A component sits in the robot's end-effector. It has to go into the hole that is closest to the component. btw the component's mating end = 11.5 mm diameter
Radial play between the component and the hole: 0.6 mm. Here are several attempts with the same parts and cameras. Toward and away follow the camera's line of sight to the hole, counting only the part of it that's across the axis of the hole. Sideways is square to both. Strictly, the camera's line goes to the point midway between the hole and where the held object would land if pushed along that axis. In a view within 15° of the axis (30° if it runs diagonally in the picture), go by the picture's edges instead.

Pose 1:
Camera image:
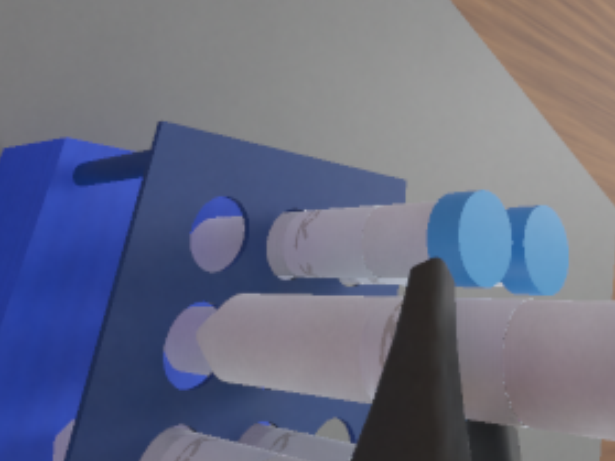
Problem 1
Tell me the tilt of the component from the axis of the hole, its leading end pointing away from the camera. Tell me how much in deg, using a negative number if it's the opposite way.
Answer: 0

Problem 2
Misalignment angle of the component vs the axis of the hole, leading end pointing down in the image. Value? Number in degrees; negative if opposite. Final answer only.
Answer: 0

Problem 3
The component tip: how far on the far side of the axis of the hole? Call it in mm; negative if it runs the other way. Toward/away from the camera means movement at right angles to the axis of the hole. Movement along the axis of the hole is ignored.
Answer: -4.0

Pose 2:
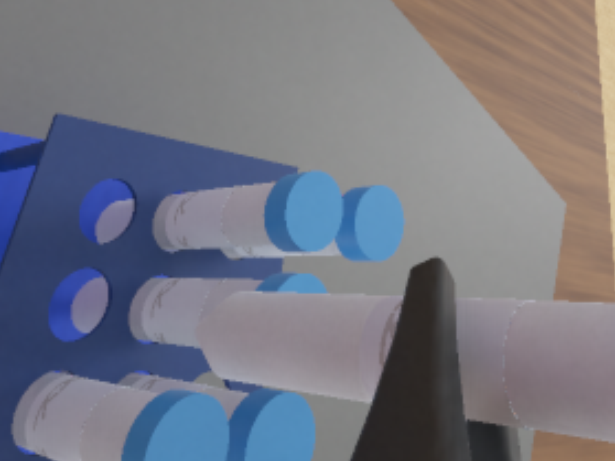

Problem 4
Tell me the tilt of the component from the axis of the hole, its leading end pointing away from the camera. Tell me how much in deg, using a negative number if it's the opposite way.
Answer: -1

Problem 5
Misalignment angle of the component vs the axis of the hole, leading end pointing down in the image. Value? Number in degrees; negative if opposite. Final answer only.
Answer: 0

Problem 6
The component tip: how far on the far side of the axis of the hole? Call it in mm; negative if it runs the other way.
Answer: +1.9

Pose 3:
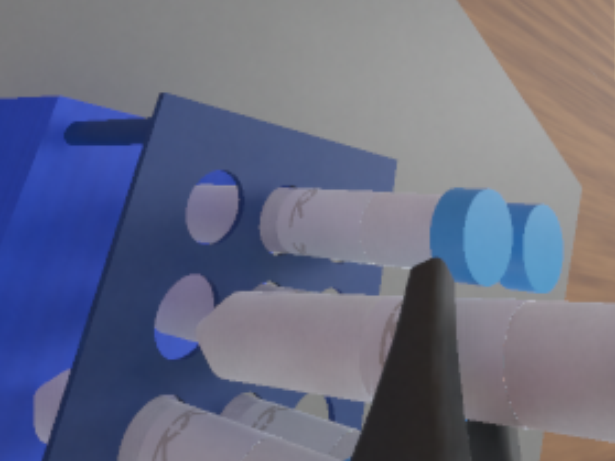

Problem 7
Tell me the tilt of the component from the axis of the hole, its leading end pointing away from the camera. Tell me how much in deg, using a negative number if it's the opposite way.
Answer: +5

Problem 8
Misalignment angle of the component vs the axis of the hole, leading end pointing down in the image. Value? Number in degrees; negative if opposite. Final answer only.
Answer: +4

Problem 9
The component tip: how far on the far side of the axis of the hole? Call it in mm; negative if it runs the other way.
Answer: -1.2

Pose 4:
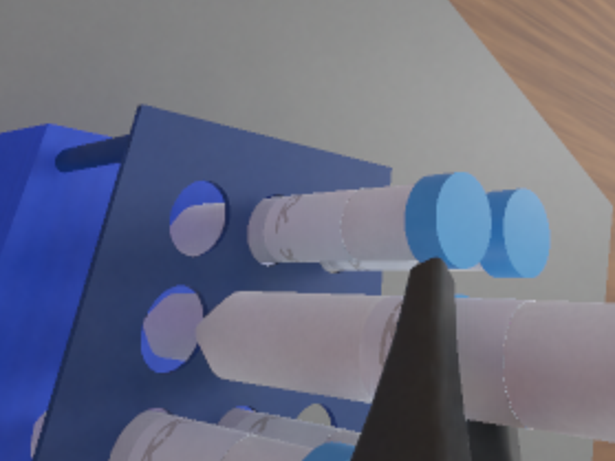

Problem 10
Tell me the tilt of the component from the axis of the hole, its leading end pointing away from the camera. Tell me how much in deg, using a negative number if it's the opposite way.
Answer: 0

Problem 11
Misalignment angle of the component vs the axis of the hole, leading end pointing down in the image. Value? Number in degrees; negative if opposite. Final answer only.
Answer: 0

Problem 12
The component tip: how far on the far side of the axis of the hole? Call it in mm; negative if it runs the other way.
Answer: 0.0

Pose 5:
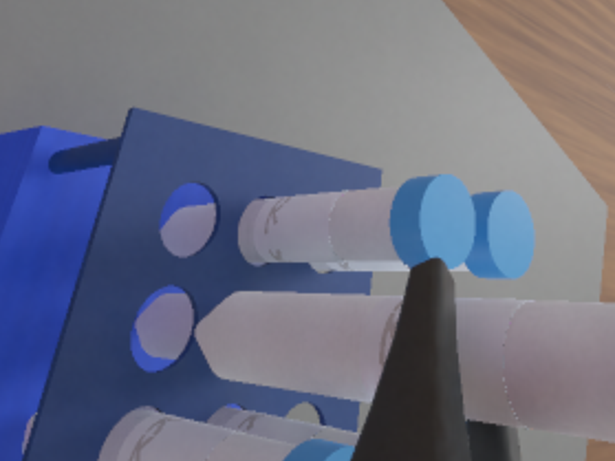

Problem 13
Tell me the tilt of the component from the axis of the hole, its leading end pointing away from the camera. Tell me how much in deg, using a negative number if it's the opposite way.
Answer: 0

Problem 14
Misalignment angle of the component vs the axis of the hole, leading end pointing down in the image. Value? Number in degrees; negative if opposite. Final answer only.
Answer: 0
